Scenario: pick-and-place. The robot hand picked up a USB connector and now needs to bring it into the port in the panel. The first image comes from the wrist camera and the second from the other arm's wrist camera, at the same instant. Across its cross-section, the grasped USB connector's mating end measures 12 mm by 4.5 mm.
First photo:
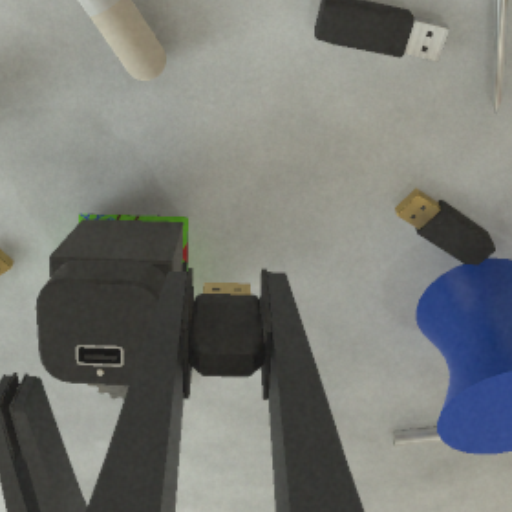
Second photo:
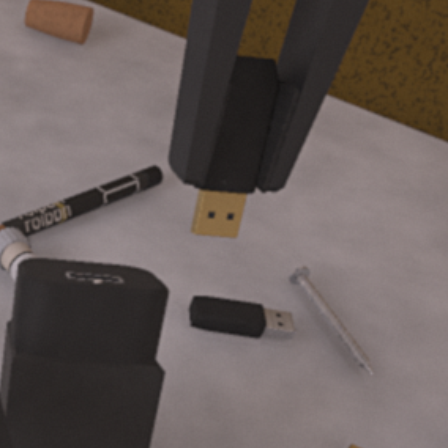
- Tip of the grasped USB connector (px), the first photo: x=226, y=290
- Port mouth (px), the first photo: x=99, y=355
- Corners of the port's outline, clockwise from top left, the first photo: x=78, y=346, x=120, y=348, x=121, y=364, x=78, y=362
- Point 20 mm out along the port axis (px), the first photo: x=86, y=387
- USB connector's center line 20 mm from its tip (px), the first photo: x=226, y=319
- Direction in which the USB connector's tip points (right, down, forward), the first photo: [-0.01, -0.39, 0.92]
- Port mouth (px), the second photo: x=94, y=277
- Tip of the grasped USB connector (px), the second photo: x=213, y=235
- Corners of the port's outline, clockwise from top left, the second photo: x=68, y=273, x=117, y=277, x=120, y=281, x=70, y=277
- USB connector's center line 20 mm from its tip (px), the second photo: x=229, y=160
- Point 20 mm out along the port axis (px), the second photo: x=107, y=195
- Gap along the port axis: 9.8 mm
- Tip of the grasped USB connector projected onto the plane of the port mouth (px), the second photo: x=205, y=270
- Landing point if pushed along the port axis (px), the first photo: x=226, y=279
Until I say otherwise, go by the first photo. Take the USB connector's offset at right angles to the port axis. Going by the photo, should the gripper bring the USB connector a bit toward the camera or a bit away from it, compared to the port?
A bit away from the camera, 31.8 mm.
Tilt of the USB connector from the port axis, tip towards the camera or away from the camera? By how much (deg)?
0°
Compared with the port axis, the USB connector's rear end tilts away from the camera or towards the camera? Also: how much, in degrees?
0°
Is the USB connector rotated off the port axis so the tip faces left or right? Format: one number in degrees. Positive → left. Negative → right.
0
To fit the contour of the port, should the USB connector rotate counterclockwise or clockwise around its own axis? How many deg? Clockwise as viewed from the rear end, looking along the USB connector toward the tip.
2° clockwise
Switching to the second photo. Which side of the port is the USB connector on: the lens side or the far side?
the far side
